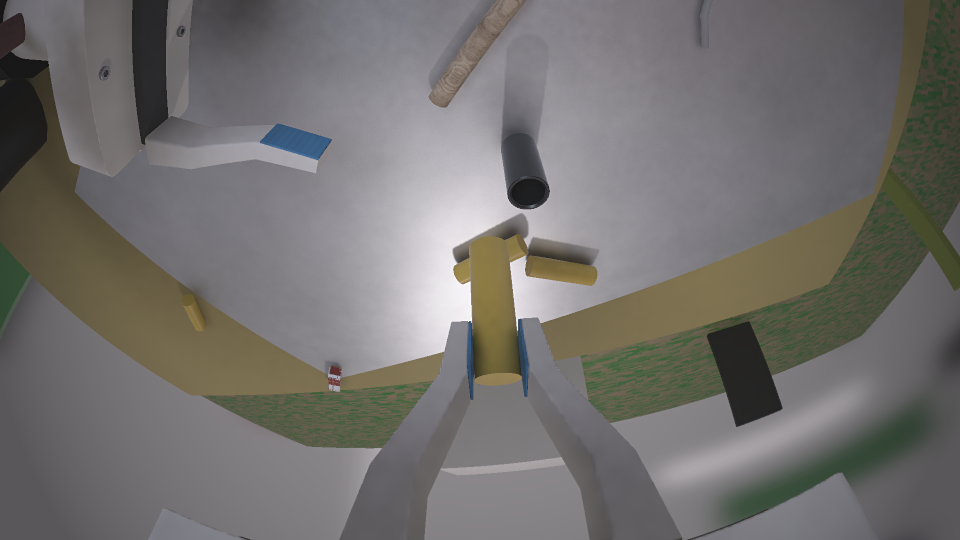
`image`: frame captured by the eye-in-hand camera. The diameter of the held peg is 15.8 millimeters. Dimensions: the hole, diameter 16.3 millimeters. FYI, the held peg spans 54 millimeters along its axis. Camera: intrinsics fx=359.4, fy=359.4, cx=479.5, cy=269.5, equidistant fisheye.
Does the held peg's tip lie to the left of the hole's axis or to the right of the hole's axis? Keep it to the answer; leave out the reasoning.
Left
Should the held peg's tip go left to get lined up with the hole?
No
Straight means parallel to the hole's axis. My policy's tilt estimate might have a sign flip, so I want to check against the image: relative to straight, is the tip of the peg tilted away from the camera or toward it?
The tip is tilted toward the camera.
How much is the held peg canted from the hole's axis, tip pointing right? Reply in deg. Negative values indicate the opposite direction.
0
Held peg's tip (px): (488, 248)
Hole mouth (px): (528, 193)
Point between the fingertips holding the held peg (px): (495, 335)
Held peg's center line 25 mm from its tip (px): (492, 302)
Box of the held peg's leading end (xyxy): [469, 236, 507, 259]
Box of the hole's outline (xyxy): [512, 180, 545, 206]
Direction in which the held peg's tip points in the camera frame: [-0.05, -0.84, 0.54]
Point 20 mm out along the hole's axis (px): (534, 221)
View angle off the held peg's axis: 54°
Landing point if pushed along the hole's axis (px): (485, 194)
